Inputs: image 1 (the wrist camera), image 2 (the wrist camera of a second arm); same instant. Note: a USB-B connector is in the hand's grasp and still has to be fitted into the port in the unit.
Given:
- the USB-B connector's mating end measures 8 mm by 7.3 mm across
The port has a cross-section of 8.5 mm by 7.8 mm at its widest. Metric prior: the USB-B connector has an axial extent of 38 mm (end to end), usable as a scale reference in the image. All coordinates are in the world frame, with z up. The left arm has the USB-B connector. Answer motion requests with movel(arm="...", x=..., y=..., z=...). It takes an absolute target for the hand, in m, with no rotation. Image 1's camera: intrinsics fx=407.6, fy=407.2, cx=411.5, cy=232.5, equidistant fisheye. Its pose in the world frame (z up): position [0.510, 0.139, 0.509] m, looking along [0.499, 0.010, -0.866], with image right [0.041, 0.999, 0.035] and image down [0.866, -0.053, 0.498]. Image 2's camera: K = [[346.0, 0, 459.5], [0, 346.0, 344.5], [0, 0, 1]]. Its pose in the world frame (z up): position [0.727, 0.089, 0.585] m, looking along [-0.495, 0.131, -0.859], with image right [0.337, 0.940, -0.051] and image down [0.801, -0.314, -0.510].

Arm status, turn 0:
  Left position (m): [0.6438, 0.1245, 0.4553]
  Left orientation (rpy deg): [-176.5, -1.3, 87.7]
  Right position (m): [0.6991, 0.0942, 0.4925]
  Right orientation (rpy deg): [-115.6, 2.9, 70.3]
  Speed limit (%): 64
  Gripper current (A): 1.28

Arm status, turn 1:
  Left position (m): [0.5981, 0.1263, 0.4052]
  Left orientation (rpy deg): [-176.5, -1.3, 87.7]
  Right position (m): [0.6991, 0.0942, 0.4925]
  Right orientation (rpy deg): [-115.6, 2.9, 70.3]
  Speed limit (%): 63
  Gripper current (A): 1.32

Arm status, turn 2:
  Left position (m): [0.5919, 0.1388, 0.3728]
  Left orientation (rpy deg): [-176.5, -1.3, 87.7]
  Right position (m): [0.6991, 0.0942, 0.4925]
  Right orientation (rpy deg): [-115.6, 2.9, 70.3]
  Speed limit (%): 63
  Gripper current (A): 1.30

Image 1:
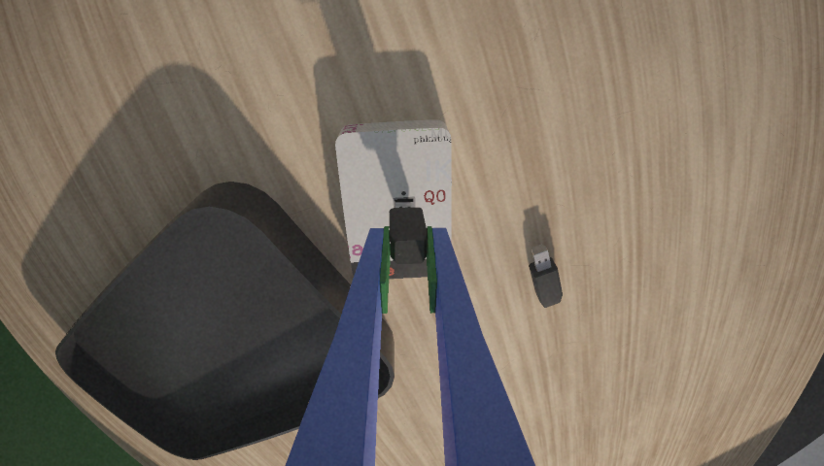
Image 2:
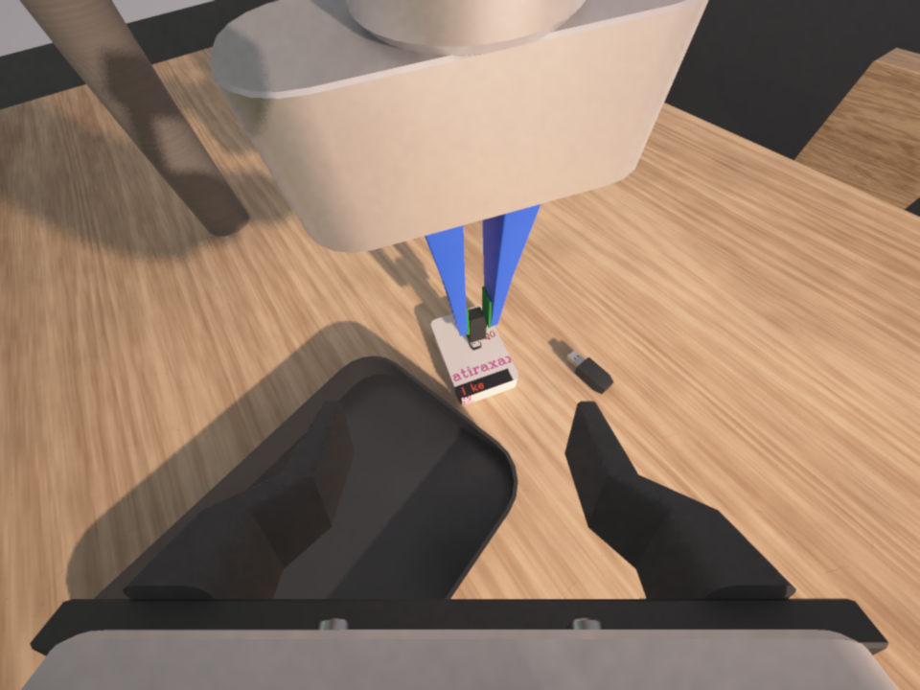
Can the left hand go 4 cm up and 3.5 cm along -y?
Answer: movel(arm="left", x=0.5919, y=0.1038, z=0.4128)
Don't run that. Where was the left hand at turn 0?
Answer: [0.6438, 0.1245, 0.4553]
